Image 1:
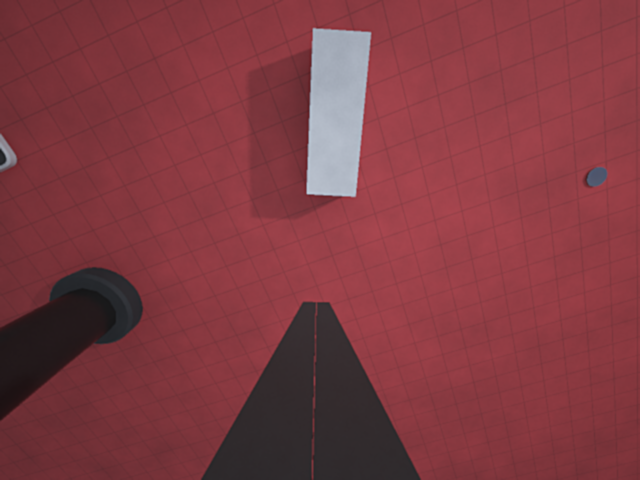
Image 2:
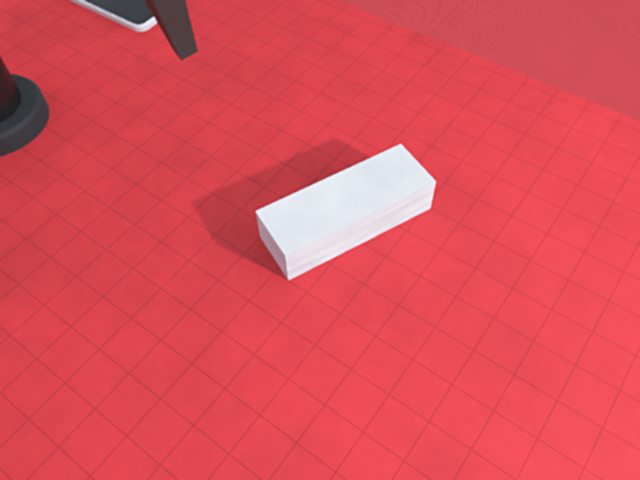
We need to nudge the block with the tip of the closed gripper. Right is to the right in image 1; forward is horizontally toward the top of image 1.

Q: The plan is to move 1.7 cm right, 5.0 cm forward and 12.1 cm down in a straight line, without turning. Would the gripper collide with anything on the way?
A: No.
